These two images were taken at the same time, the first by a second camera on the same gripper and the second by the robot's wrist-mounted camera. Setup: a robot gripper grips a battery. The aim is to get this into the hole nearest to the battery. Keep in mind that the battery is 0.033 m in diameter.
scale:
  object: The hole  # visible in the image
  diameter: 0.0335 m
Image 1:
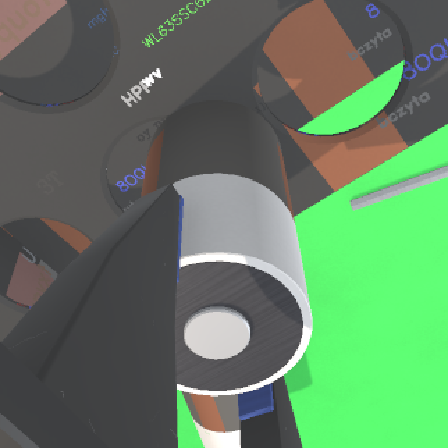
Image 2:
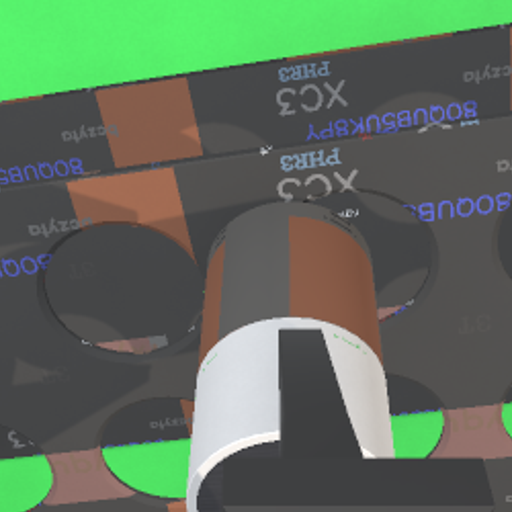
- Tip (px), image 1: (215, 162)
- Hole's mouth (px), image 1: (172, 181)
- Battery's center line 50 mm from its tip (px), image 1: (216, 291)
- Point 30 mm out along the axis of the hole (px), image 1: (169, 255)
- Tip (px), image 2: (289, 269)
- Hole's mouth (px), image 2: (348, 266)
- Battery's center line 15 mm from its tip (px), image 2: (289, 316)
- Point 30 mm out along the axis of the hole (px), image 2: (359, 361)
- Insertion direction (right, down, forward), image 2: [0.02, -0.60, 0.80]
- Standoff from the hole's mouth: 0.8 mm
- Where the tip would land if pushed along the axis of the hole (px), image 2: (289, 266)
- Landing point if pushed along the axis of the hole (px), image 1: (214, 161)
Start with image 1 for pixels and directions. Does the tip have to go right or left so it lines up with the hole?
Left
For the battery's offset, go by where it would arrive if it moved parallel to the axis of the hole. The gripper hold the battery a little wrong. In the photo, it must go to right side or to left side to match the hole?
Left side
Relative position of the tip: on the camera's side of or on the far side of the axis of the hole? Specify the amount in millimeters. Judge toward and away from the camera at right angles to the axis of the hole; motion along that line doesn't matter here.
Camera's side, 6.0 mm
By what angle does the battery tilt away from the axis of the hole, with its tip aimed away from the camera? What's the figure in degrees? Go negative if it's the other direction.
3
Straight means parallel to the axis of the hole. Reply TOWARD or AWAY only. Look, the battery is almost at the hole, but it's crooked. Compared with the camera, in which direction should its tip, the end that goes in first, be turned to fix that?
TOWARD
